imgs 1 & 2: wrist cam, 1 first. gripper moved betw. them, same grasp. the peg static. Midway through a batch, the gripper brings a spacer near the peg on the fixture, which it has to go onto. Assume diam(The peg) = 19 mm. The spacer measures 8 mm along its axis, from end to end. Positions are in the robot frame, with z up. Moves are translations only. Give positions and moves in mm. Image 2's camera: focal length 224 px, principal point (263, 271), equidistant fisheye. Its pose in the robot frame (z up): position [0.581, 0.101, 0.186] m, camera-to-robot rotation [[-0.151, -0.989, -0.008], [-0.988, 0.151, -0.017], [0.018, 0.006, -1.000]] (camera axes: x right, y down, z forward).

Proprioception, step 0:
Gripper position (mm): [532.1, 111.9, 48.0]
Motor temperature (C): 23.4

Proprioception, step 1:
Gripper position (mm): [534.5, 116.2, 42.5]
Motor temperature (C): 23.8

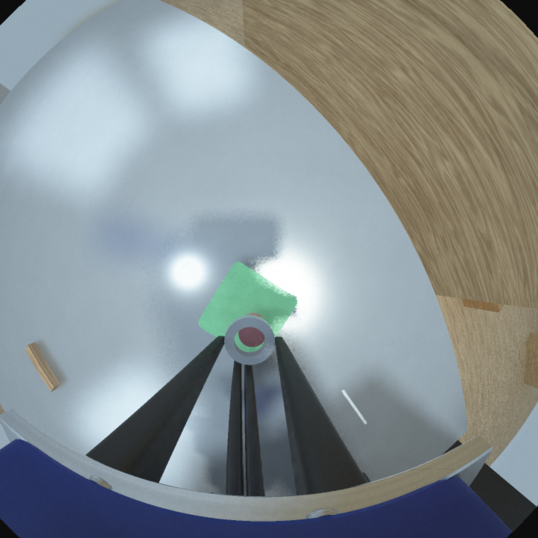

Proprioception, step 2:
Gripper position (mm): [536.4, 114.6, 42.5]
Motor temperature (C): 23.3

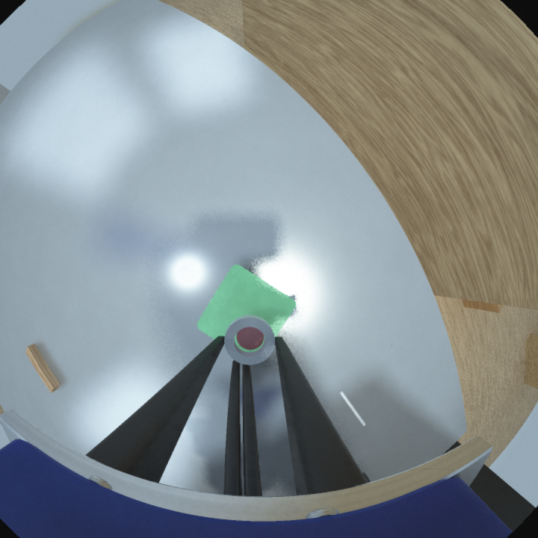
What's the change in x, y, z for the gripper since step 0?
[4.3, 2.7, -5.5]
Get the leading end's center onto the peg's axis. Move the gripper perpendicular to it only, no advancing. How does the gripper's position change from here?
[-1.1, 0.0, 0.0]
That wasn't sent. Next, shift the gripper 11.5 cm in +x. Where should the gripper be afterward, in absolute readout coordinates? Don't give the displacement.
[651.4, 114.6, 42.5]
